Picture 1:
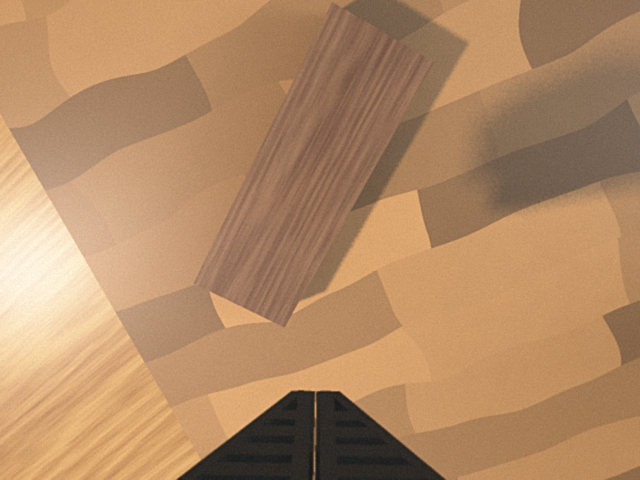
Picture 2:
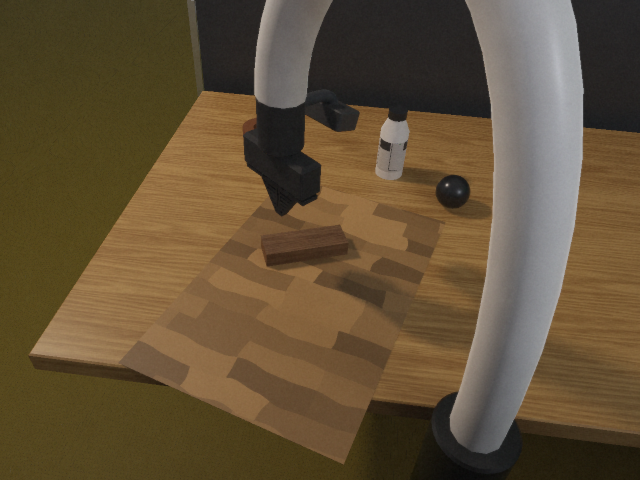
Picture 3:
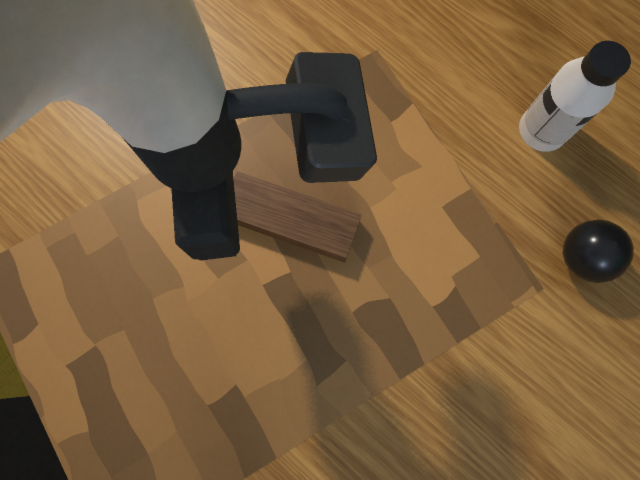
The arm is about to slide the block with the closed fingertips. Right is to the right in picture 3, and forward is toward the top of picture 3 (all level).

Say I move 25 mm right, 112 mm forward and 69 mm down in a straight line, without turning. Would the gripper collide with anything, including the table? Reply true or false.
false
